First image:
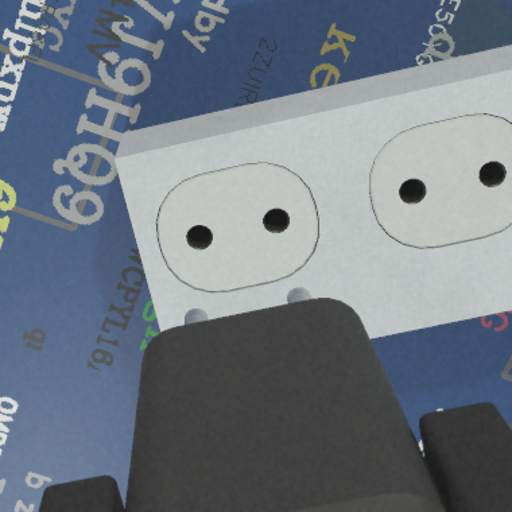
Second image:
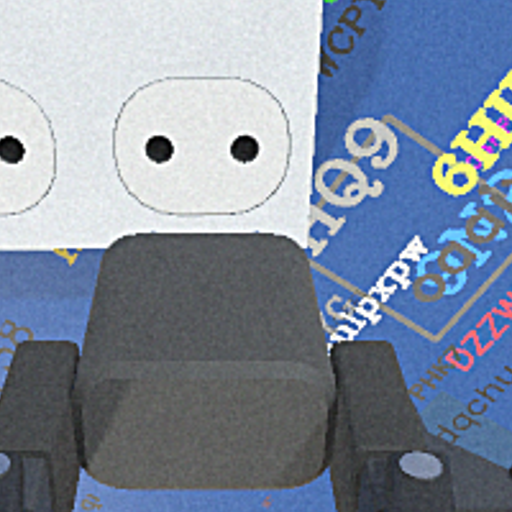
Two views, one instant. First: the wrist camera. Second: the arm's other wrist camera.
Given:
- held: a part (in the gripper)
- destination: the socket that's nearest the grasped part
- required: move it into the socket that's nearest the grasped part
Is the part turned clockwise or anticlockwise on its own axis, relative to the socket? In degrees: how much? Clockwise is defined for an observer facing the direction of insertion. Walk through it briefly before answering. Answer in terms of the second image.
Across its tip, its midline runs from (142, 240) to (267, 240)
Matched to the socket, that would run from (142, 240) to (267, 240)
So it's rolled about 0°
So: 0°

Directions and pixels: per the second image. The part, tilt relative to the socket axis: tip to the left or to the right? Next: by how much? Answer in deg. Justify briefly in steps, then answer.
Tip at (204, 240)
50 mm back along its center line: (204, 391)
If it were straight, that would be at (204, 391)
The difference has a component of 0.0 px to the right
At about 7.18 px/mm, that's 0.0 / 7.18 = 0.0 mm
Its rear end leans asin(0.0 / 50) = 0° that way
So: 0°

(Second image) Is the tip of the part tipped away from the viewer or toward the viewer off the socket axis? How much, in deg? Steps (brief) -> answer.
If it were straight, the part would be seen about 25° from end-on
It's seen about 25° from end-on
Its rear end leans 25 - 25 = 0°
So: 0°

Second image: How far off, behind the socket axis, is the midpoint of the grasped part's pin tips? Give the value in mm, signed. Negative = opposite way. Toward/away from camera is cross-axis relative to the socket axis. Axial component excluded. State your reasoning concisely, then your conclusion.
The second image: tip at (204, 240), socket at (202, 149)
The first image: tip at (247, 307), socket at (237, 229)
Let g be the gap along the axis, d the offset away from the second image's camera, and s the offset to the right in the second image
s ≈ 0.6 mm
In the second image it looks 16.4 mm out along the axis: 0.33 g + 0.95 d = 16.4
In the first image it looks 14.1 mm out along the axis: 0.39 g - 0.92 d + 0.04 s = 14.1
Solving: g = 42.2 mm, d = 2.6 mm
So: 2.6
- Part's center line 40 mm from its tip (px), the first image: (272, 465)
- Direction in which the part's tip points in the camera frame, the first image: [0.01, -0.23, 0.97]
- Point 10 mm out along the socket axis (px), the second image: (201, 165)
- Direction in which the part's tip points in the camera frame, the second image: [0.00, -0.55, 0.83]
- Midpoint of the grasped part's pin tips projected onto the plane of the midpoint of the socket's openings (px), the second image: (204, 160)
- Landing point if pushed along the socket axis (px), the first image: (233, 219)

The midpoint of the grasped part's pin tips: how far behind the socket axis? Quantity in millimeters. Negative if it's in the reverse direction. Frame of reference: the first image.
-2.6
